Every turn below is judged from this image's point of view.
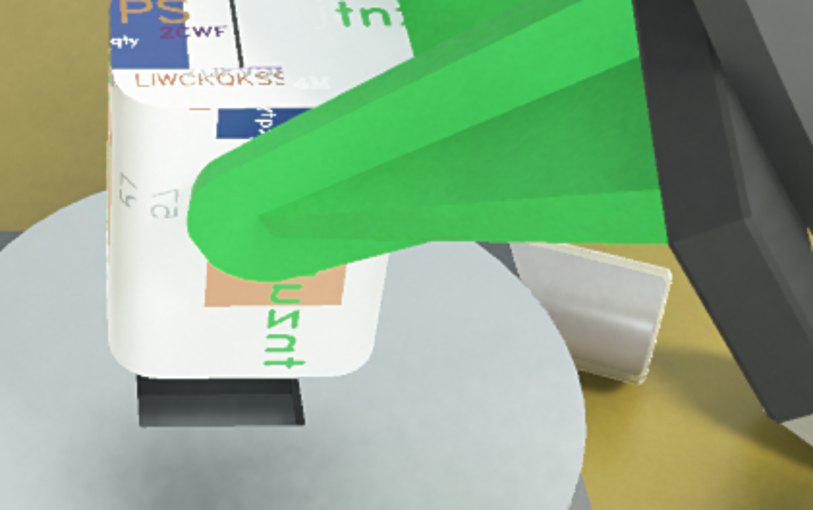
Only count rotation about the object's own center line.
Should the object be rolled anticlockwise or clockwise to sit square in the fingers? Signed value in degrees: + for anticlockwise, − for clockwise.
-10
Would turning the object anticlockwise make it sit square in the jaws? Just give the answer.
No
